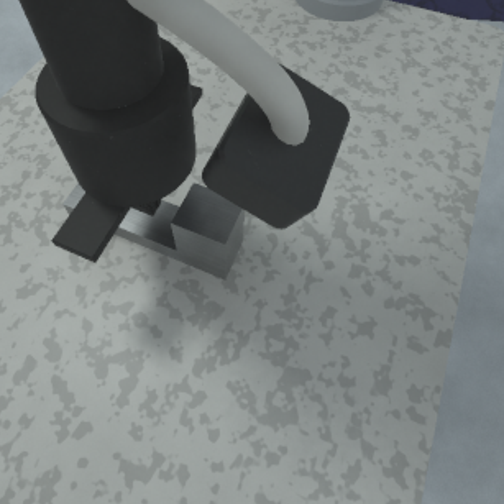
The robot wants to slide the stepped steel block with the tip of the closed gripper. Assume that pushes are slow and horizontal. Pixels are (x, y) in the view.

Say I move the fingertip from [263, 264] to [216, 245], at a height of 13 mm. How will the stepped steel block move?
It slides along with almost no turn.
